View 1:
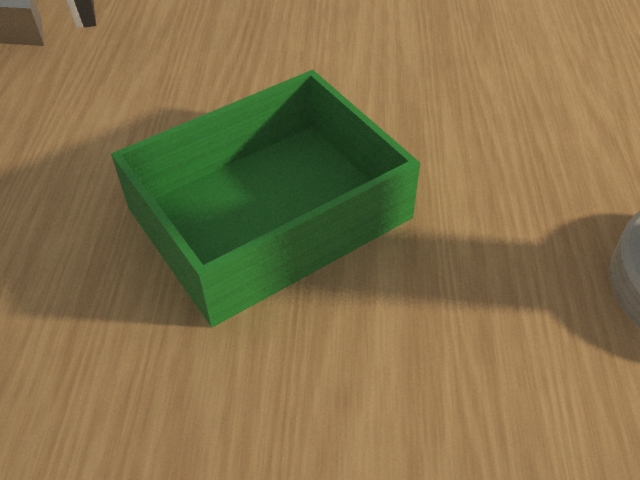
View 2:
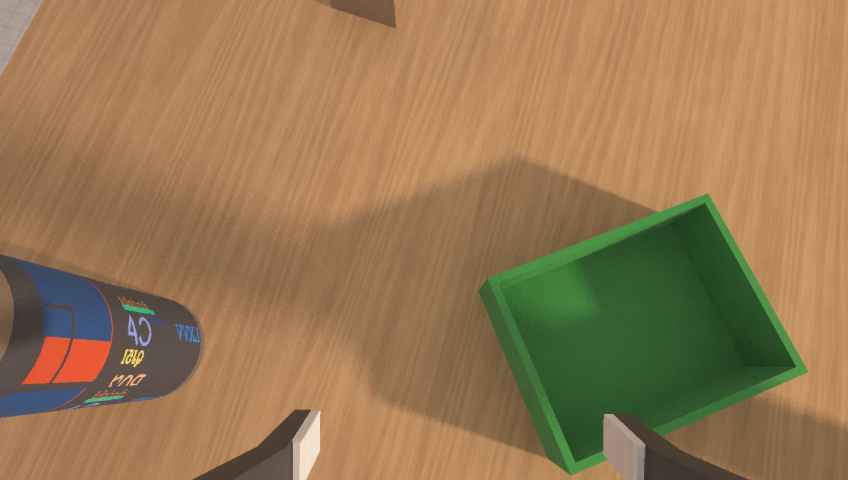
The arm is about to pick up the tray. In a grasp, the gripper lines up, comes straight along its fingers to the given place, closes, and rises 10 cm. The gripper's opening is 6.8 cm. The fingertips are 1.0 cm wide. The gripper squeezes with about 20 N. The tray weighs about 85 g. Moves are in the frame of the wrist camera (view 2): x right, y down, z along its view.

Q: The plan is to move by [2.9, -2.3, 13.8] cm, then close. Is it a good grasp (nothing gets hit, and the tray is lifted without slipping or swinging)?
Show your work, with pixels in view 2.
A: Open fingertips: [431, 283] and [561, 284]
Their height above the table: 1.9 cm
Way in: clear.
The fingers overlap it by 2.3 cm from their tips.
Width at the pads: 1.8 cm
Once gripped, the pads press on it about 15° from head-on.
Weight: about 85 g
Center of mass: [622, 328]
The pads can hold that.
Answer: Yes.

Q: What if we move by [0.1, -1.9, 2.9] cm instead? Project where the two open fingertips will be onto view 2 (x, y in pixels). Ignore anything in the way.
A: [343, 328] and [570, 331]
